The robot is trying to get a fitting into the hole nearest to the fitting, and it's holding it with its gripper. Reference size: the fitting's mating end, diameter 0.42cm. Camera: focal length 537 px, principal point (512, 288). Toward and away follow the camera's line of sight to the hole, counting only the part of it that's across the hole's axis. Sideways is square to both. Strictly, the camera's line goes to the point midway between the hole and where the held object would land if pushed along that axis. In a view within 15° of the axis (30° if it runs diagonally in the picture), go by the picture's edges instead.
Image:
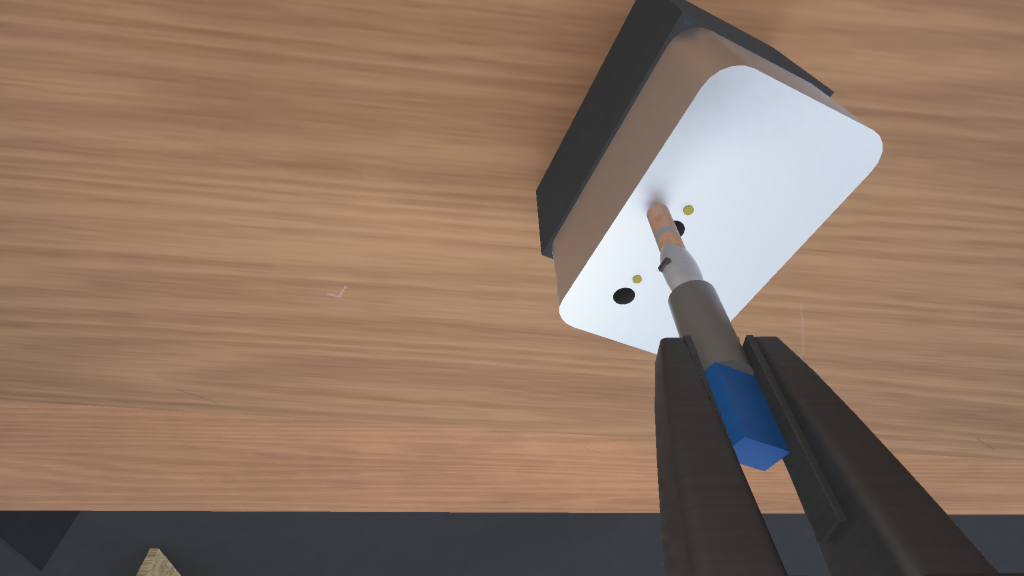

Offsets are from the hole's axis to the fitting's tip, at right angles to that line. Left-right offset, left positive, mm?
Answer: 1 mm
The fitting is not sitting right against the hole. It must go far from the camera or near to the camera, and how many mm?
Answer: Far from the camera, by 5 mm.
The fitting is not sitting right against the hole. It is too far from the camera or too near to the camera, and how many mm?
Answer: Too near to the camera, by 5 mm.
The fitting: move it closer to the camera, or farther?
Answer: Farther
